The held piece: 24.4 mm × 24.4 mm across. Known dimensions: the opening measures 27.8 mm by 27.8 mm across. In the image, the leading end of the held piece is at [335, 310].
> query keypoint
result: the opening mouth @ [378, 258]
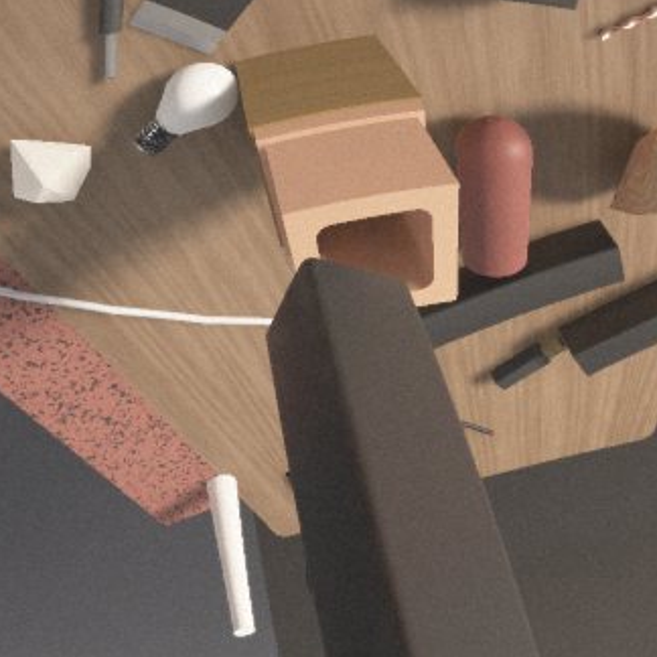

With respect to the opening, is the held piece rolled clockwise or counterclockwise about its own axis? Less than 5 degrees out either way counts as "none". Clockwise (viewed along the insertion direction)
clockwise
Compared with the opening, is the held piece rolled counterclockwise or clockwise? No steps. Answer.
clockwise
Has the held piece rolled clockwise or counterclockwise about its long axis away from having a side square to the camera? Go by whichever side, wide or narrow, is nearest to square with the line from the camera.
clockwise
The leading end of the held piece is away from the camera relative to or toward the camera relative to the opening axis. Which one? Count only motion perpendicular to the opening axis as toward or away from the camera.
toward
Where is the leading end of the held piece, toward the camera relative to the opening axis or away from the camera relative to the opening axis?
toward
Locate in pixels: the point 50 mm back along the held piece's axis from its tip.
[385, 491]
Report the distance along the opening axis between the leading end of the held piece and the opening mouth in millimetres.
24 mm
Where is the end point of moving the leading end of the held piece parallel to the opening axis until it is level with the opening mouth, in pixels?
[317, 248]
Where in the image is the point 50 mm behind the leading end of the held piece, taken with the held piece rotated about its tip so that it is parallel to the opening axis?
[386, 498]
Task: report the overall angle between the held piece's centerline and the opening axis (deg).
3 degrees
